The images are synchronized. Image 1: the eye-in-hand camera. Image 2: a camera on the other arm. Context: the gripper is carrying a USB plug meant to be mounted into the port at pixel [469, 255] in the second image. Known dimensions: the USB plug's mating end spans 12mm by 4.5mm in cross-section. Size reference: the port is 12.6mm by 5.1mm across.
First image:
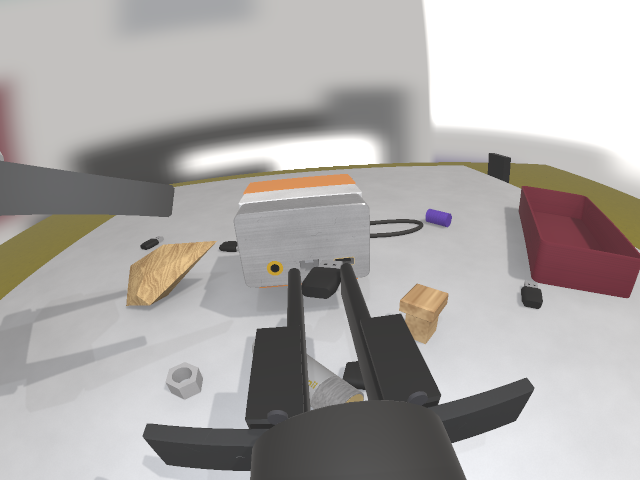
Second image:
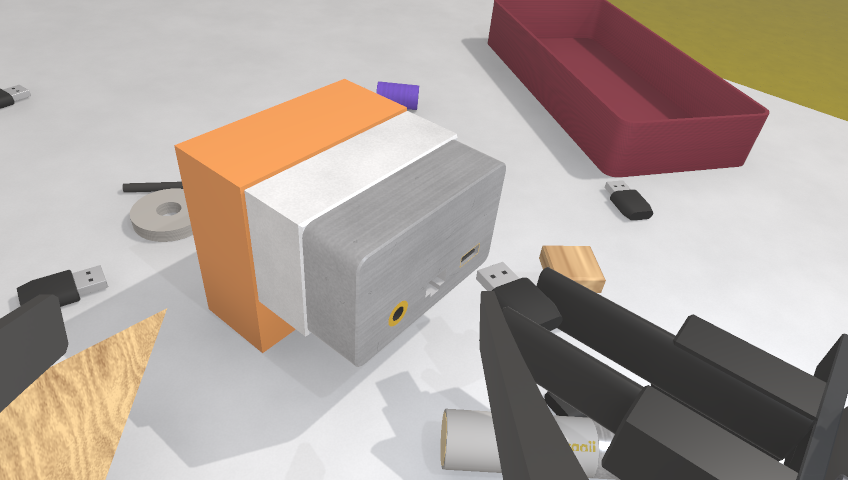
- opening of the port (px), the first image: [344, 261]
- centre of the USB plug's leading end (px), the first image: [332, 263]
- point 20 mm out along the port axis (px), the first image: [349, 276]
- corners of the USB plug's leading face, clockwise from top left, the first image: [322, 259], [342, 261], [342, 268], [323, 266]
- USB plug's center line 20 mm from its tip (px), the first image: [323, 279]
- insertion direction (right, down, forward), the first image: [-0.08, -0.39, 0.92]
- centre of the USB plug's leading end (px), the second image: [489, 270]
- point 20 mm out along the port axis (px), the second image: [511, 278]
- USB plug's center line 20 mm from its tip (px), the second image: [521, 303]
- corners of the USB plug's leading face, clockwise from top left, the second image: [476, 270], [502, 261], [501, 270], [475, 279]
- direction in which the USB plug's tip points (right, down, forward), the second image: [-0.50, -0.56, 0.66]
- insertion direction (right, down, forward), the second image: [-0.78, -0.45, 0.44]
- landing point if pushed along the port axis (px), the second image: [459, 252]
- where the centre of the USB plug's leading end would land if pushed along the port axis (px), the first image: [330, 253]

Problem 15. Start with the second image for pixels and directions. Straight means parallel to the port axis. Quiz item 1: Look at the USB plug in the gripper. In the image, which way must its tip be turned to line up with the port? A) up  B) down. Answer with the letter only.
B

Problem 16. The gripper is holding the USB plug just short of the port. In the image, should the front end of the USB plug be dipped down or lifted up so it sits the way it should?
down

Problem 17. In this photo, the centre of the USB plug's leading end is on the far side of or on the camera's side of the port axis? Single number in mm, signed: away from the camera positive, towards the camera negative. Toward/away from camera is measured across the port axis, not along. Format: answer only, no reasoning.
-11

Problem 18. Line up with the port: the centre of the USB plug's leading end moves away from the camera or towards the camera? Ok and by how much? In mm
11 mm away

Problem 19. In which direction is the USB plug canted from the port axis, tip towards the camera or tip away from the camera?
away

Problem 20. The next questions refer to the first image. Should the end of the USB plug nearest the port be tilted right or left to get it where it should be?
left

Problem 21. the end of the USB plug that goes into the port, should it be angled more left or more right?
left
